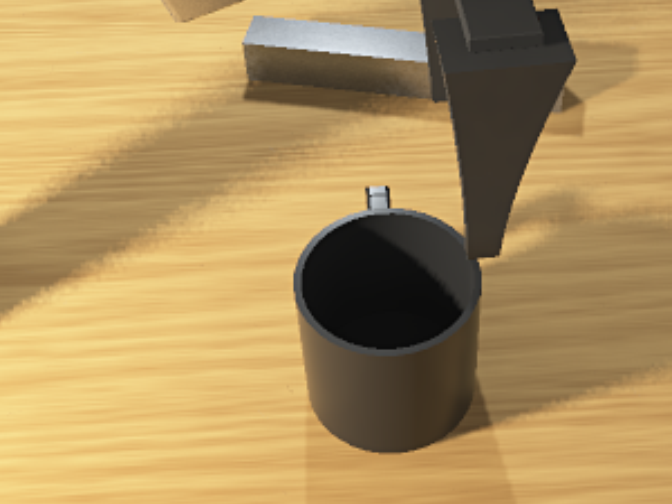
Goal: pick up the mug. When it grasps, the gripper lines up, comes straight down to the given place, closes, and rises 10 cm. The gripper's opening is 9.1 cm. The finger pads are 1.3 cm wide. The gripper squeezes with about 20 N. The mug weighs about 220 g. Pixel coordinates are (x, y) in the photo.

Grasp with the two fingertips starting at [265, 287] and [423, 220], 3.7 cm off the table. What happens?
It's held firmly, and lifts cleanly.
